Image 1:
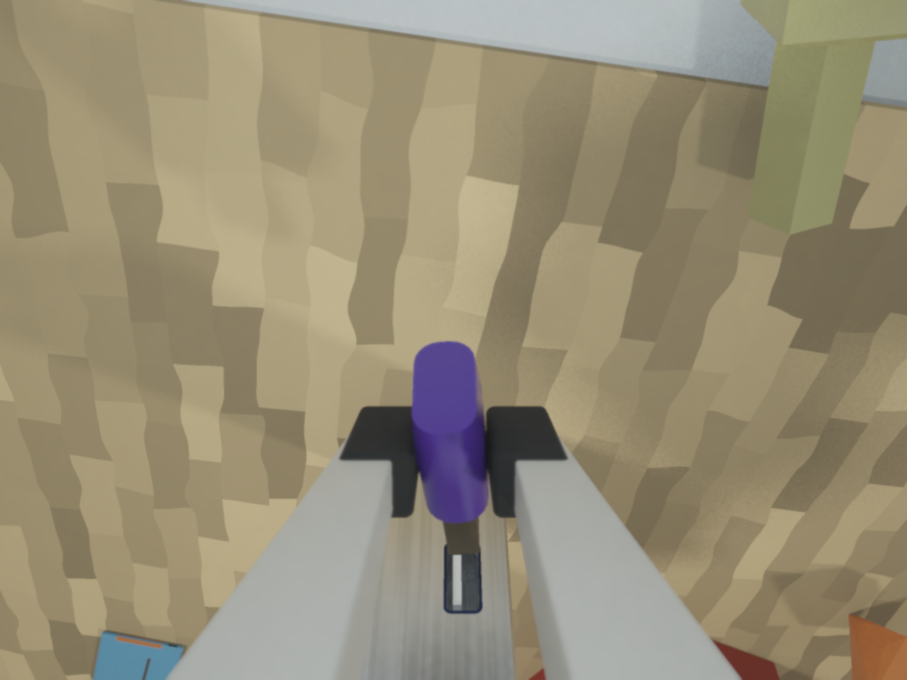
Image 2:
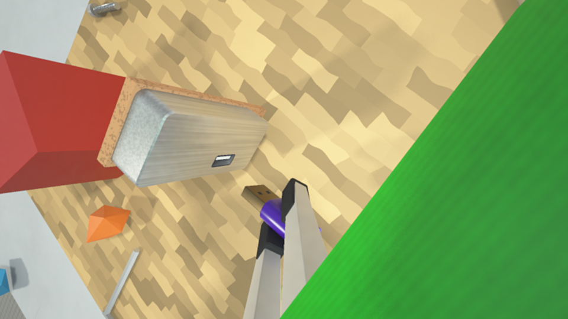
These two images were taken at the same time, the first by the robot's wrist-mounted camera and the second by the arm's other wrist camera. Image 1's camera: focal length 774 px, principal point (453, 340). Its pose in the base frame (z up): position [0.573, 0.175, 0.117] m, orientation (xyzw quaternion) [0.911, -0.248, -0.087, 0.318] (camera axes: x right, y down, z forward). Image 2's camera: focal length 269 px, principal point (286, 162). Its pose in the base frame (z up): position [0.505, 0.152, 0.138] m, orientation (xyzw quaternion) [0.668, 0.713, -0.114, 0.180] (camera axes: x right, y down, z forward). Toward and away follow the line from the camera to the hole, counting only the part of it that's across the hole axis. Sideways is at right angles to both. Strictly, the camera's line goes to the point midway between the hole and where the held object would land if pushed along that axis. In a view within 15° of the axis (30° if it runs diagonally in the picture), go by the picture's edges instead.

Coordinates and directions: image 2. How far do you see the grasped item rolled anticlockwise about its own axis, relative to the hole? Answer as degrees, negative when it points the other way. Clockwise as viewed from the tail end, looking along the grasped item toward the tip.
0
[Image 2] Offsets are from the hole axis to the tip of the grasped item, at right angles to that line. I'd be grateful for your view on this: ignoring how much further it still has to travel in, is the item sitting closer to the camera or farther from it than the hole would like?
closer
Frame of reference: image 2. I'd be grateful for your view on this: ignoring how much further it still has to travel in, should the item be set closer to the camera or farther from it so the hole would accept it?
farther
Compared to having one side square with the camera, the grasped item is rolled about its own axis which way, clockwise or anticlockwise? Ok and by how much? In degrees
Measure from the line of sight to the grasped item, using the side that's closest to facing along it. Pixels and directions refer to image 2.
28 deg anticlockwise
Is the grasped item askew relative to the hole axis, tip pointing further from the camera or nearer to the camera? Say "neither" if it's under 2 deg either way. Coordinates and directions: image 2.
Further
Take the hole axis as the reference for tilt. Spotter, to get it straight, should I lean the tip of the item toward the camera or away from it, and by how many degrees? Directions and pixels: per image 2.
Toward the camera, 11°
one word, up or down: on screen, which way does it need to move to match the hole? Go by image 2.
up
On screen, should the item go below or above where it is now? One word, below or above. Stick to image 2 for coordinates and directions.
above
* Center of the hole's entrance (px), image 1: (462, 576)
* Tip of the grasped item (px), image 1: (463, 516)
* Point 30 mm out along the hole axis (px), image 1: (464, 451)
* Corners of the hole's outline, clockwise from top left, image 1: (447, 544), (477, 544), (479, 610), (446, 610)
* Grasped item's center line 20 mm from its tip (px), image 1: (452, 440)
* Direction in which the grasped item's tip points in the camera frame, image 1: [0.08, 0.66, 0.75]
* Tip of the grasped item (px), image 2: (252, 189)
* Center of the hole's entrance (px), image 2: (223, 160)
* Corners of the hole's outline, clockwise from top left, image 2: (217, 156), (234, 154), (229, 164), (211, 166)
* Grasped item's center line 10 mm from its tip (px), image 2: (269, 203)
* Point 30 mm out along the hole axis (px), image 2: (274, 202)
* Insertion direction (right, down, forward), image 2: [-0.76, -0.57, 0.29]
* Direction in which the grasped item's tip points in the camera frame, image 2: [-0.72, -0.51, 0.48]
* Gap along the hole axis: 20.3 mm
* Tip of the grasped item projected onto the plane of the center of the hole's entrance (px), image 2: (218, 161)
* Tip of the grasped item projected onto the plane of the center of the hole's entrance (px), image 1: (462, 596)
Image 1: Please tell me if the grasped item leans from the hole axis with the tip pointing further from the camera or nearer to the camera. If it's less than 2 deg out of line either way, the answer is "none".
Further
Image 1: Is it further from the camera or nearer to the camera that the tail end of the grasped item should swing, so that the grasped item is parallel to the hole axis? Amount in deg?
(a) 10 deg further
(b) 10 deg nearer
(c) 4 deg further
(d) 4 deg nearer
a
